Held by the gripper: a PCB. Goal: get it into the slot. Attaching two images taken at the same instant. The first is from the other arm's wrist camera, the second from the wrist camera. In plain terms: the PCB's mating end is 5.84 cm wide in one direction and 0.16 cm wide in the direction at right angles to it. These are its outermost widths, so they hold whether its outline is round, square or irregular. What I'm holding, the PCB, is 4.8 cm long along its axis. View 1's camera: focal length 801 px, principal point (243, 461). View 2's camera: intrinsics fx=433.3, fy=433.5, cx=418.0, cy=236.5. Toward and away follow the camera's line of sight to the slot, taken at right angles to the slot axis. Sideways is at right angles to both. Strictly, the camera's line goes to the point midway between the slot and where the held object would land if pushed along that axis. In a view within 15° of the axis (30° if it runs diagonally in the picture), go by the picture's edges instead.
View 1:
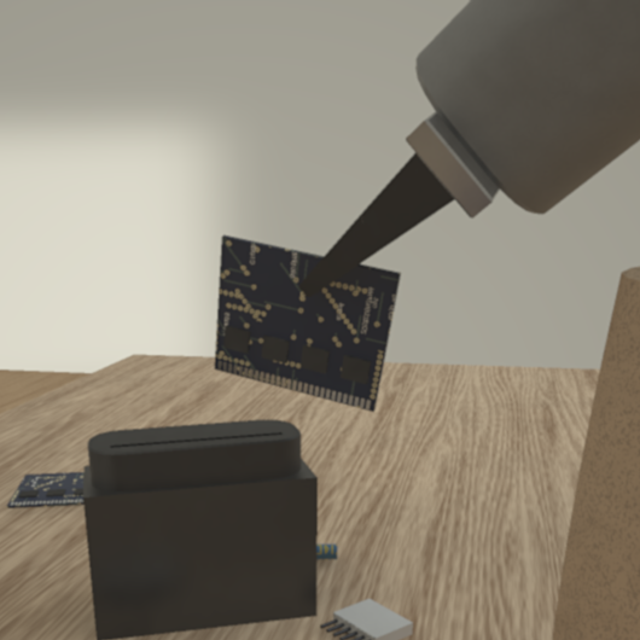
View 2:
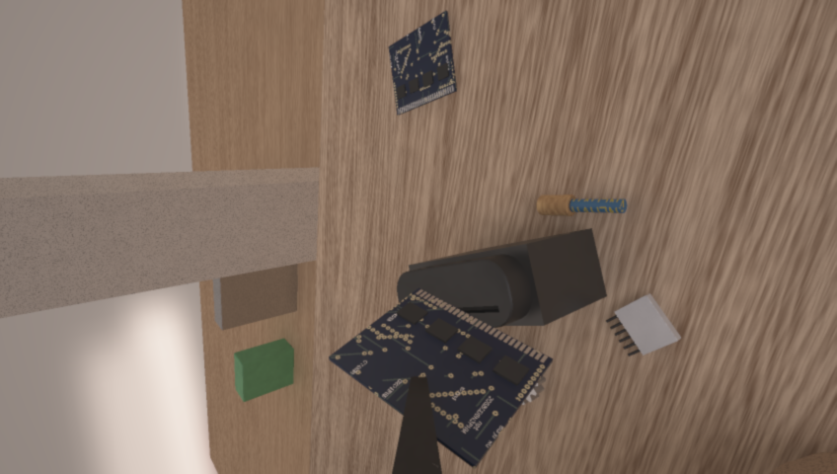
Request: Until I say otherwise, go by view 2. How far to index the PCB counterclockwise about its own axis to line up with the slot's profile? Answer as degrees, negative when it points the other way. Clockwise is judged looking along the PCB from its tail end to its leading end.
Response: +33
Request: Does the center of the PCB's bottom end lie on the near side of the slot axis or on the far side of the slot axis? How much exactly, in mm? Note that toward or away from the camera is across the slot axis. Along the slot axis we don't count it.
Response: 32.2 mm to the near side
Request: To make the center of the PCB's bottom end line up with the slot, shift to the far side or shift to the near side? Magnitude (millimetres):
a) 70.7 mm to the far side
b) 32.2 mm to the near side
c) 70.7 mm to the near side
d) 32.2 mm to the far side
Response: d
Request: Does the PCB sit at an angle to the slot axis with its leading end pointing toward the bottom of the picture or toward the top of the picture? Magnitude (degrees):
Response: 17° up
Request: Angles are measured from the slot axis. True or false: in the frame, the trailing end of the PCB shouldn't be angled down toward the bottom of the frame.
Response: True
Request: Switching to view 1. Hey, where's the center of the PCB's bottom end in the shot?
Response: (292, 389)
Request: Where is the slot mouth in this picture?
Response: (197, 439)
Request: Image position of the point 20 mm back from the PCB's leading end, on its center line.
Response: (298, 336)
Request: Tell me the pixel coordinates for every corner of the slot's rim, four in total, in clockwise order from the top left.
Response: (110, 445), (281, 432), (283, 434), (110, 447)
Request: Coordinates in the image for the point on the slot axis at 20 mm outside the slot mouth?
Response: (195, 382)
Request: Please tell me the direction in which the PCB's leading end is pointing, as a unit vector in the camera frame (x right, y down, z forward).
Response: [-0.07, 0.82, 0.57]
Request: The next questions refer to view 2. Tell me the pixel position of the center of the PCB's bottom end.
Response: (479, 321)
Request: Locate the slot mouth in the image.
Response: (448, 311)
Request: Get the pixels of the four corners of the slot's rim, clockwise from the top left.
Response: (408, 310), (498, 305), (499, 312), (409, 315)
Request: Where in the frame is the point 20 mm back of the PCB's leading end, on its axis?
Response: (448, 352)
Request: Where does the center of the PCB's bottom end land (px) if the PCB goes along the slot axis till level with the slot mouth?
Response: (506, 311)
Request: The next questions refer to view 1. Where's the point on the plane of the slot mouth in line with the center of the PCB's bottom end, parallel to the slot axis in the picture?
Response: (292, 433)
